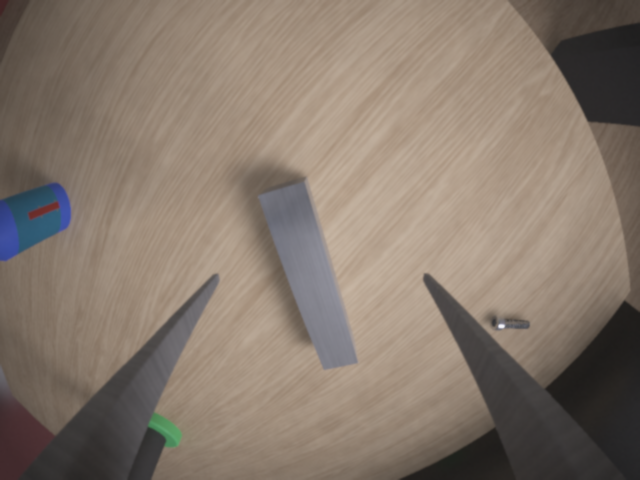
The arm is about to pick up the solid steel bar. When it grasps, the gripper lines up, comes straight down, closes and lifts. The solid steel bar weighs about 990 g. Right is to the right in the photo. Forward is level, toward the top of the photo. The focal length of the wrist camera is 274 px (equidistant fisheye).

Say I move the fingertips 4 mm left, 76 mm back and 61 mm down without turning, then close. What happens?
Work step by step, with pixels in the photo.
Open fingertips: [253, 323] and [379, 323]
Their height above the table: 14 mm
Way in: clear.
The fingers overlap it by 14 mm from their tips.
Width at the pads: 31 mm
Once gripped, the pads press on it about 10° from head-on.
Weight: about 990 g
Center of mass: [316, 284], 39 mm horizontally from the middle of where it's gripped
That's more twist than the pads can resist.
Answer: It swings in the fingers, since they grip too far from its center of mass.

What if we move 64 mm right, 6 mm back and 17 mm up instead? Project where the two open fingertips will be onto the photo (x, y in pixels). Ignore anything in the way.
[349, 308] and [531, 294]

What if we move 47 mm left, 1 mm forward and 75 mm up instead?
[57, 358] and [339, 410]

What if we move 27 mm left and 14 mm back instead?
[179, 297] and [369, 302]

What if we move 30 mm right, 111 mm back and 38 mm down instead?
[294, 373] and [416, 368]

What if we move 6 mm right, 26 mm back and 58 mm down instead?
[259, 271] and [400, 270]

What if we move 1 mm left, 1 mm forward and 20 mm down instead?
[228, 258] and [410, 257]

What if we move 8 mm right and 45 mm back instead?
[246, 345] and [421, 343]
